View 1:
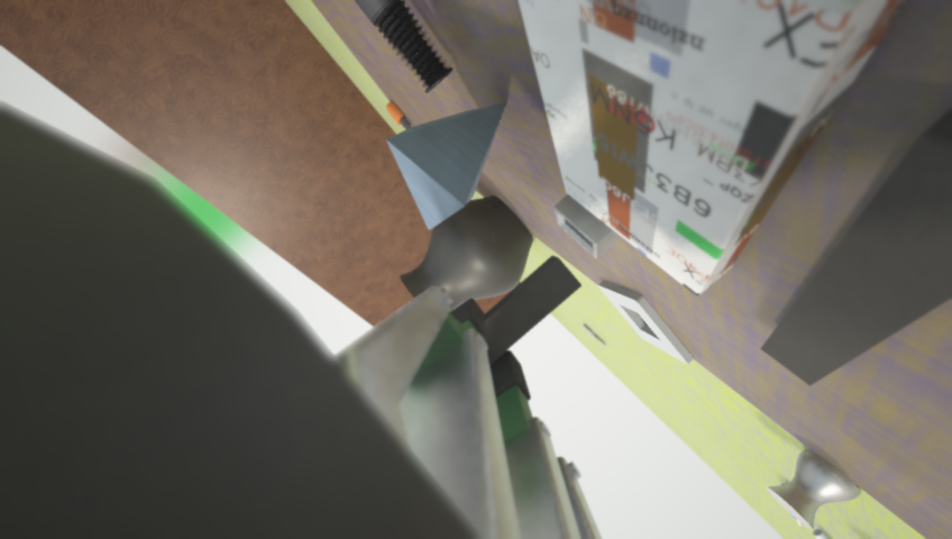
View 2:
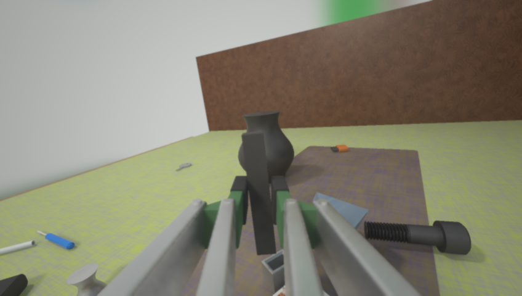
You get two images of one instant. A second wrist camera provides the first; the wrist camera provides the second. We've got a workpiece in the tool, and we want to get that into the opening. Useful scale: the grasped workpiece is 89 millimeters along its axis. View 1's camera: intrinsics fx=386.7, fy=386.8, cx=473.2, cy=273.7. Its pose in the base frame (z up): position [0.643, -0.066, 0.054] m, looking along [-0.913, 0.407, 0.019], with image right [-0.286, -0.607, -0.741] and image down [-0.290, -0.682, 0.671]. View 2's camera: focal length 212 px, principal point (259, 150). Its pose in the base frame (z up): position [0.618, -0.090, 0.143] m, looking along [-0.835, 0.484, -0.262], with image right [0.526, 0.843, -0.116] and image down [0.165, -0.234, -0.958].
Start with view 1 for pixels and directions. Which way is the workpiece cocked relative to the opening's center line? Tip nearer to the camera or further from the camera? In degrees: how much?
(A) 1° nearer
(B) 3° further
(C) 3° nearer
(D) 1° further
C
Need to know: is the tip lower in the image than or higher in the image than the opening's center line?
Lower
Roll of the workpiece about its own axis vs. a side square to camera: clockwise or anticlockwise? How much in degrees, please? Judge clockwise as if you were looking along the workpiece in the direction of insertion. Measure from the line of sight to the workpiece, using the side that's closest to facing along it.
Clockwise, 17°
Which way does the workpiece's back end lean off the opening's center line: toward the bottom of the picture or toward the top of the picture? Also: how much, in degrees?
Up, 1°
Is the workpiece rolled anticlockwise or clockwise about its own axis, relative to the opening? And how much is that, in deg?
Clockwise, 33°
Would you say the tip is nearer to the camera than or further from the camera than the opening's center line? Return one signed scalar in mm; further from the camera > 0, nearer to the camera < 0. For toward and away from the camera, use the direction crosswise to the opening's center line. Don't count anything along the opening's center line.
-0.6
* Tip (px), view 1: (567, 269)
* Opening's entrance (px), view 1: (575, 233)
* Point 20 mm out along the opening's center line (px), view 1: (535, 269)
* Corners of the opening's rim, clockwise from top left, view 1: (560, 215), (589, 242), (589, 250), (561, 225)
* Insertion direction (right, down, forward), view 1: [0.74, -0.67, -0.02]
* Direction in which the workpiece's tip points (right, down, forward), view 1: [0.75, -0.66, -0.06]
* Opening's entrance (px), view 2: (278, 260)
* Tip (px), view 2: (266, 251)
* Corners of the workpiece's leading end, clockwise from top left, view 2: (257, 248), (275, 247), (275, 253), (257, 255)
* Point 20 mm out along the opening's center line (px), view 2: (275, 238)
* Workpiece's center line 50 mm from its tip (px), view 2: (259, 188)
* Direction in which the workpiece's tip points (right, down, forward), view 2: [0.11, 0.97, 0.22]
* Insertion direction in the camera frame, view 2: [0.12, 0.96, 0.26]
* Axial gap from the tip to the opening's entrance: 11.5 mm
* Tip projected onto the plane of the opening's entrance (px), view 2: (268, 263)
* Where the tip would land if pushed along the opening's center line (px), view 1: (590, 248)
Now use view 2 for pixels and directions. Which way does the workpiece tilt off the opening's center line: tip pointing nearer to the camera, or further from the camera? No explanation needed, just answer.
Nearer
